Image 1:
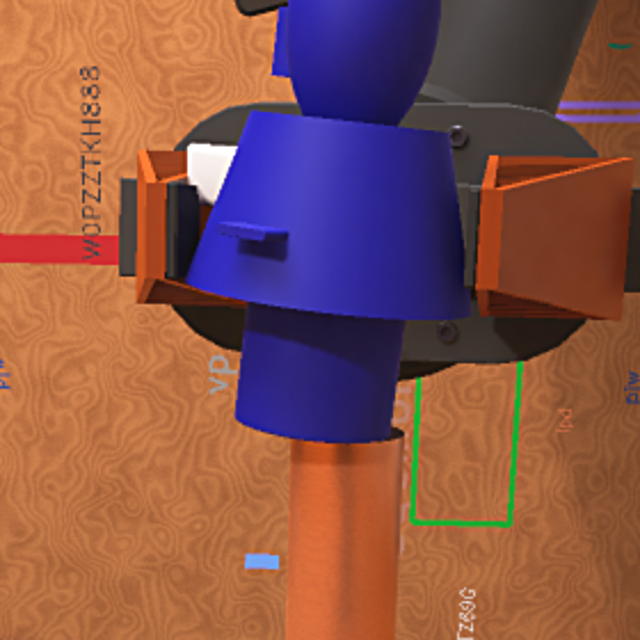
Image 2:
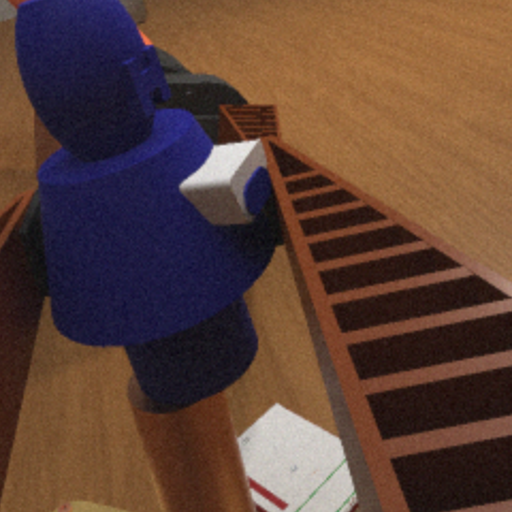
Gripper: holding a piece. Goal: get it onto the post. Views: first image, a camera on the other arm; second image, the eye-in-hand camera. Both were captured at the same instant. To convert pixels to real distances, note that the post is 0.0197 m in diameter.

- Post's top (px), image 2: x=172, y=378
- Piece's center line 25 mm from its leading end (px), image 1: x=330, y=278
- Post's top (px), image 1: x=347, y=431
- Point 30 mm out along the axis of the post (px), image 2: x=136, y=250
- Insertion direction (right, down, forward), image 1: [-0.01, 0.97, 0.26]
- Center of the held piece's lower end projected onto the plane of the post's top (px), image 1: x=311, y=433
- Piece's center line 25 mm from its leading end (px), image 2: x=158, y=255
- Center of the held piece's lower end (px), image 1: x=311, y=425
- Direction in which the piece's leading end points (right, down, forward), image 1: [-0.11, 0.96, 0.27]

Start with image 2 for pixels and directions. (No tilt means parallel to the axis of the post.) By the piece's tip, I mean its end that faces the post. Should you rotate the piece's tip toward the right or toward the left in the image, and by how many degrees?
Toward the left, 5°

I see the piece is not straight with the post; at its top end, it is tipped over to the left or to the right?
It is tipped to the left.

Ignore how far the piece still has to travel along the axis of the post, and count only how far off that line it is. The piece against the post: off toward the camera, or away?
away

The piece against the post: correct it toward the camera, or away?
toward the camera
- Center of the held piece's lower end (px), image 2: x=197, y=357
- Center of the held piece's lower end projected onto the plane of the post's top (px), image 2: x=199, y=363
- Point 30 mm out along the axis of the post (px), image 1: x=353, y=255
